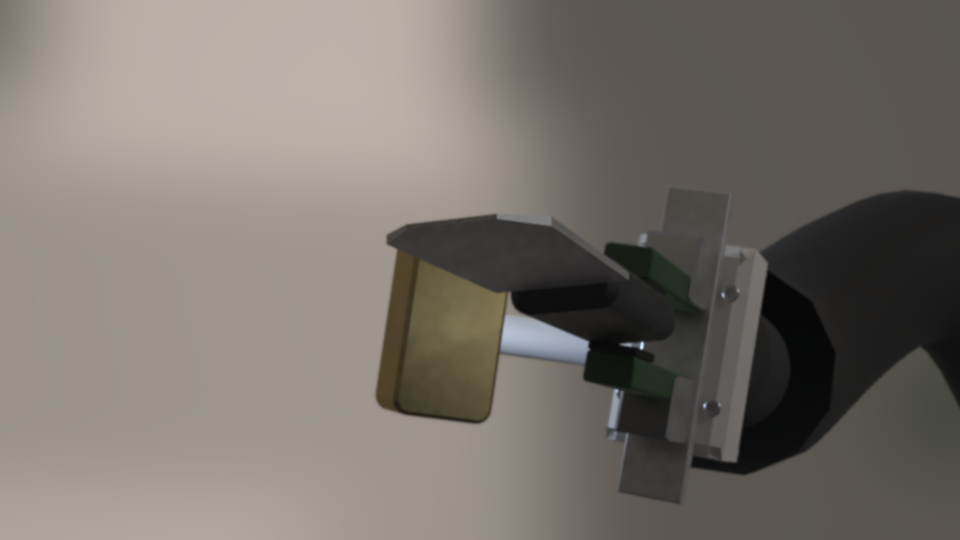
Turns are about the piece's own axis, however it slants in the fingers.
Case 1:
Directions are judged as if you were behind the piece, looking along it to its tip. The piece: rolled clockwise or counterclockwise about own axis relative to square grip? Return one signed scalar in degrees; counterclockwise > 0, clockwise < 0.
-14
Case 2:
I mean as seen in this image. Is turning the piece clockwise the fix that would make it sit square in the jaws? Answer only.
Yes
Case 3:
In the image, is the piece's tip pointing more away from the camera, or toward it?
Toward
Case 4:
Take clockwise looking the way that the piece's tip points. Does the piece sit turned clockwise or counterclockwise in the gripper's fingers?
Clockwise
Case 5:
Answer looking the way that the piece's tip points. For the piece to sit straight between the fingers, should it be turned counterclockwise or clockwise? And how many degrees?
Counterclockwise, 14°
